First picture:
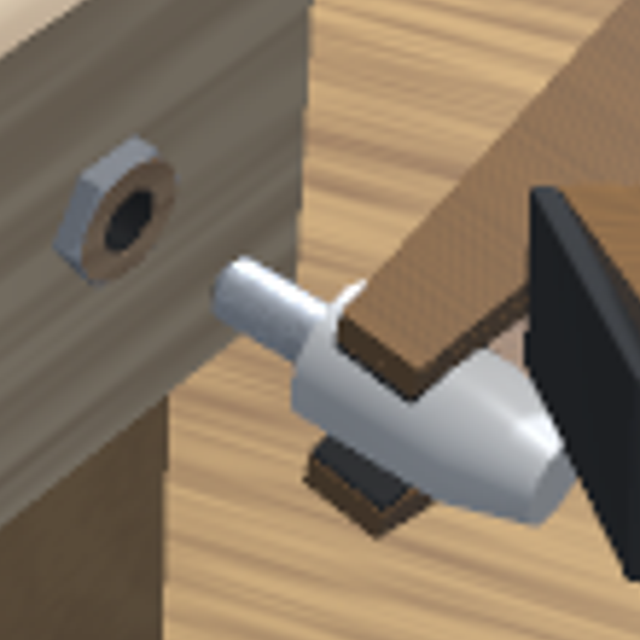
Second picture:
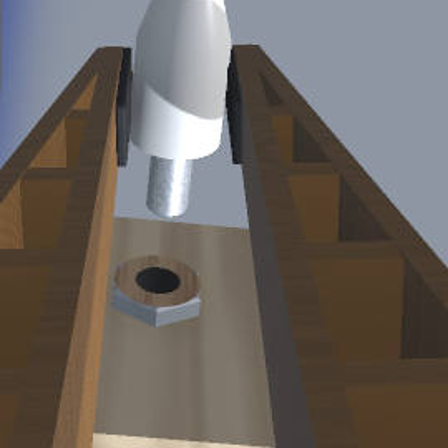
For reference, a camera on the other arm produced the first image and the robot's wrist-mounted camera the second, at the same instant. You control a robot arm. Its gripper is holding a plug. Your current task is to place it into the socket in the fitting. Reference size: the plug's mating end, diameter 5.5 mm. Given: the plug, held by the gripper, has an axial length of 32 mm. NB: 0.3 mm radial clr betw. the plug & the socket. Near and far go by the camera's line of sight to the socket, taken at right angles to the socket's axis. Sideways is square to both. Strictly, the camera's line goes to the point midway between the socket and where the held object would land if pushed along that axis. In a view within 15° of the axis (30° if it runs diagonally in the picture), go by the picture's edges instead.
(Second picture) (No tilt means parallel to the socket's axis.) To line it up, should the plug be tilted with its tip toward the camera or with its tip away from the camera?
Tilt it 3° with its tip toward the camera.
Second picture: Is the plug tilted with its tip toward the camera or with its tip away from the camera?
It's tilted 3° with its tip away from the camera.
